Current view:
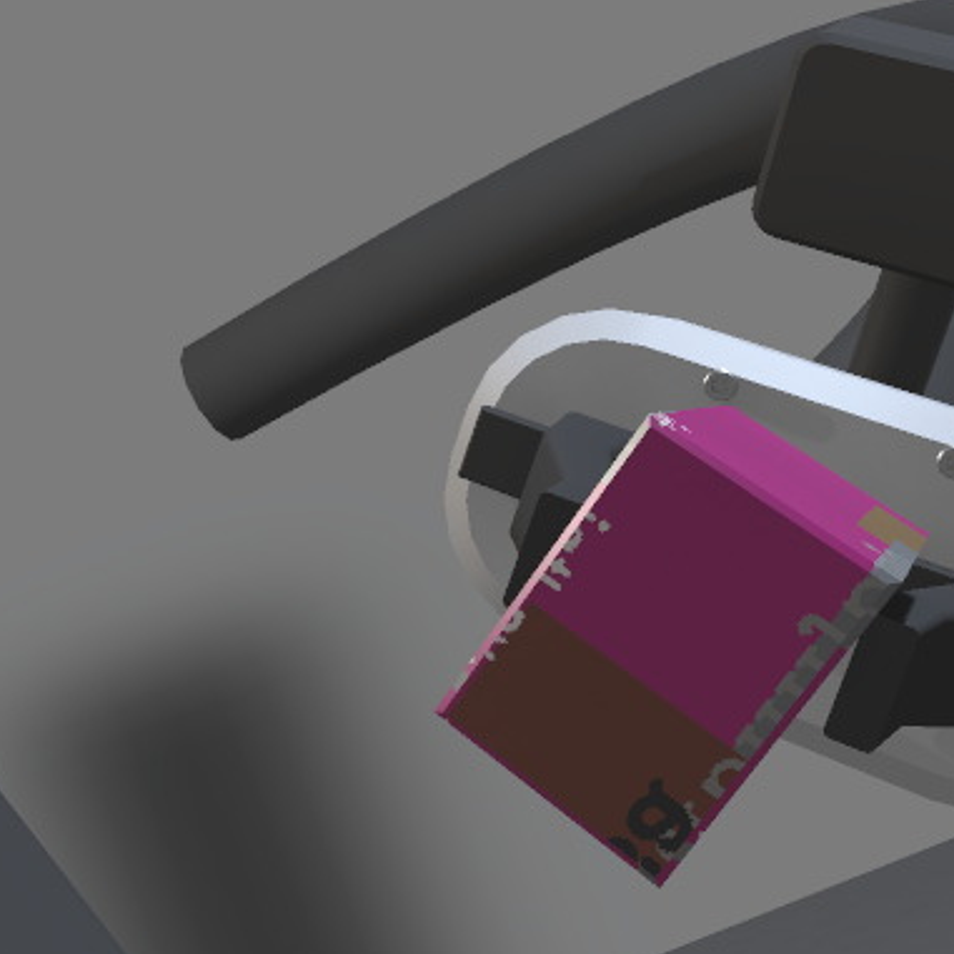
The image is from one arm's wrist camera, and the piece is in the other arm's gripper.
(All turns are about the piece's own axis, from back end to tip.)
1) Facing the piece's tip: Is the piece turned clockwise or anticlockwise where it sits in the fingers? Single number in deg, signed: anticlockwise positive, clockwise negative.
-15.3
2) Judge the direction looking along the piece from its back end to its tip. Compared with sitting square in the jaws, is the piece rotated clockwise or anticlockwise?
anticlockwise
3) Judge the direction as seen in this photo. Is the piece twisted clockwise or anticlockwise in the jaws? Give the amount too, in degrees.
clockwise, 15.3 deg
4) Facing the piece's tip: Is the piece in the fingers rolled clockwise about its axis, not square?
yes
